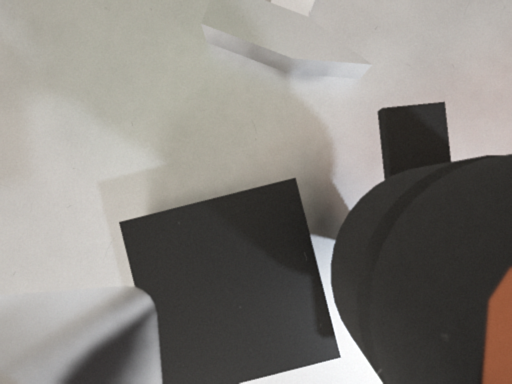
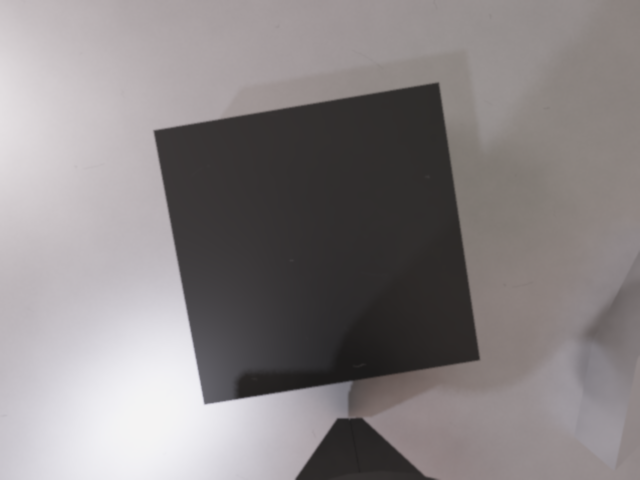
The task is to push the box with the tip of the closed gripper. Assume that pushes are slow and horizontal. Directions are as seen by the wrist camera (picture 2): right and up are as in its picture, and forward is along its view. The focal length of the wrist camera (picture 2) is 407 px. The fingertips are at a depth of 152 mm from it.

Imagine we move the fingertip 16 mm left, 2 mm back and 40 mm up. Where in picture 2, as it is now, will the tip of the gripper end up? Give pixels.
(306, 321)

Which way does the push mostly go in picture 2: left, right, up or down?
up

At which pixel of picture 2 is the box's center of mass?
(319, 243)

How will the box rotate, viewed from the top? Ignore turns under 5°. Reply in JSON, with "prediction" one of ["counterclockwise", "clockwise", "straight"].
{"prediction": "clockwise"}

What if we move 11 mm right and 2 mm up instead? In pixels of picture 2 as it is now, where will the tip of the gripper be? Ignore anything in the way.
(380, 422)
